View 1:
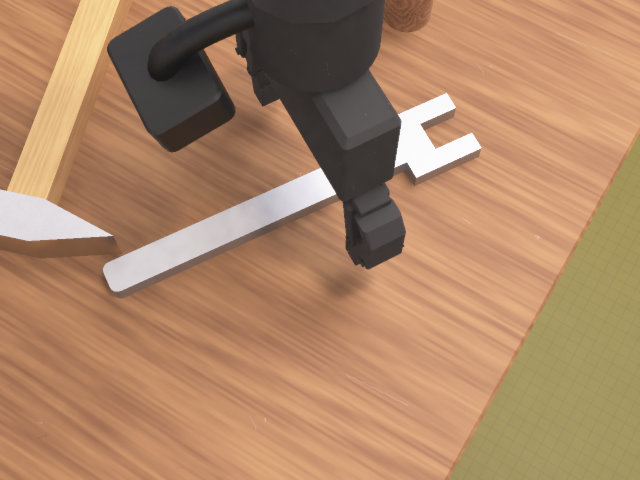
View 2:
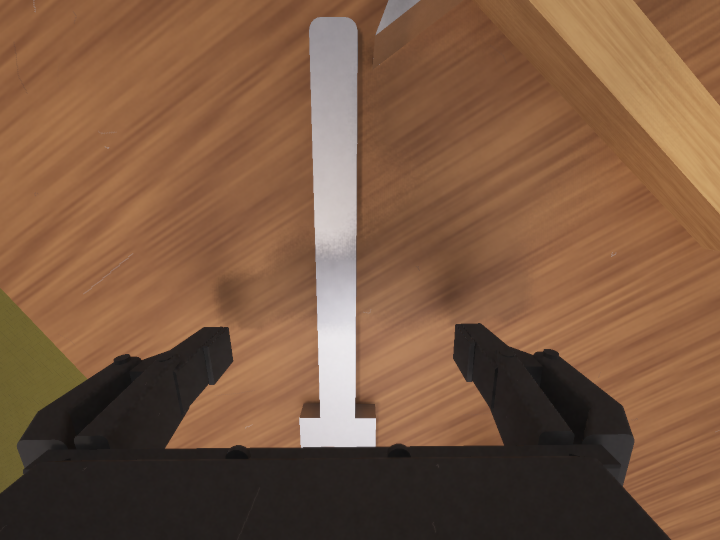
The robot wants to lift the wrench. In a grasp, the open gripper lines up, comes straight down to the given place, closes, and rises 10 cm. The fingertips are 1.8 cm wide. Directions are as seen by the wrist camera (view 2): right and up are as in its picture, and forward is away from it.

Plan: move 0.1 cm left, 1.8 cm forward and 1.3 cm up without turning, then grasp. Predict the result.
It's held firmly, and lifts cleanly.
